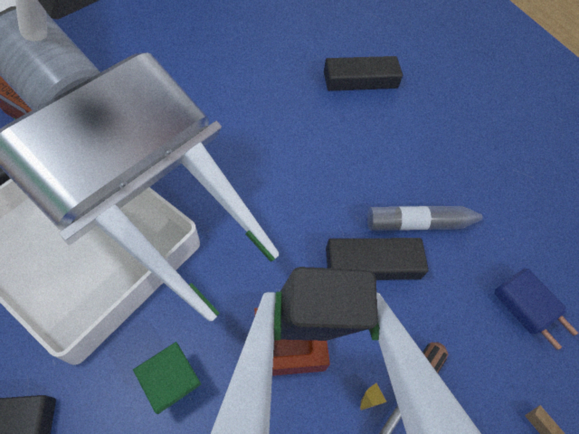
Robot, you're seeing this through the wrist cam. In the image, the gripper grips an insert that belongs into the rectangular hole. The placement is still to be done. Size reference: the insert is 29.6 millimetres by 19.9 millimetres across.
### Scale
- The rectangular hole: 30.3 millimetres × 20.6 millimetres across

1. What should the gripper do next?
Tilt the insert's tail end 4° left and 10° up in the image, pivoting on its lower end. Turn it 5° counterclockwise, as seen from its tail end. Move the insert 1.3 mm left and 9.0 mm up in the image. Then push it straight in.
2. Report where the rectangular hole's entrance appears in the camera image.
[289, 339]
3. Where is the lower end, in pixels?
[301, 319]
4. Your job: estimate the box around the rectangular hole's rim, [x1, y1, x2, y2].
[265, 322, 313, 357]
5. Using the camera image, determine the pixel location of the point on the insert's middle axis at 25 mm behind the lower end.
[310, 313]
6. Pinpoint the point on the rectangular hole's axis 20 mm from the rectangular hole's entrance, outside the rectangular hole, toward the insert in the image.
[291, 331]
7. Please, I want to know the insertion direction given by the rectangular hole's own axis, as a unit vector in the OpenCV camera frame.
[-0.06, 0.49, 0.87]
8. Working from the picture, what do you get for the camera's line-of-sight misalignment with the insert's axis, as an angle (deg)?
10
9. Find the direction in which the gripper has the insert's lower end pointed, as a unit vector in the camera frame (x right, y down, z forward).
[-0.12, 0.33, 0.94]
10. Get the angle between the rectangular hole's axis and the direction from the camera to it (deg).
14
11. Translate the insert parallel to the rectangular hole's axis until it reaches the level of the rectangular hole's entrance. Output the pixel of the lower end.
[291, 353]
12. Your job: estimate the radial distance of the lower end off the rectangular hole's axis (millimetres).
9.1
